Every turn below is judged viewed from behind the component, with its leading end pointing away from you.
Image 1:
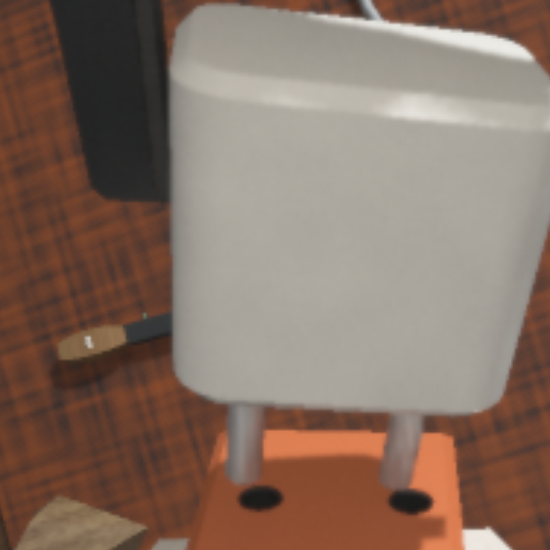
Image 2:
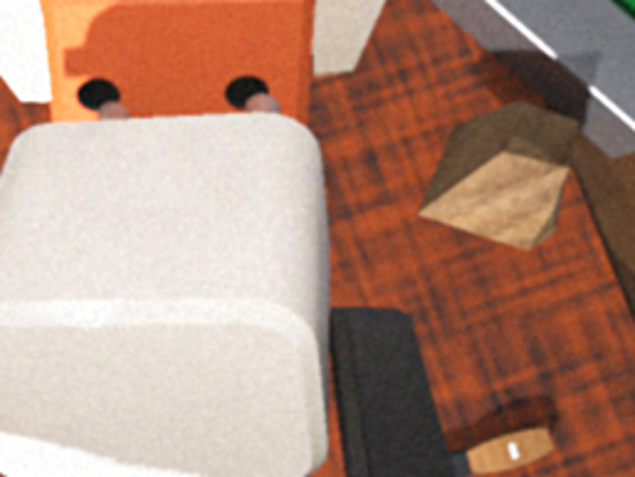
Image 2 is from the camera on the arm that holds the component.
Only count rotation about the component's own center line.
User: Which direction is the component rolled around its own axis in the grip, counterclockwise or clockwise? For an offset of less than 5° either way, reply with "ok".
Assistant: Counterclockwise
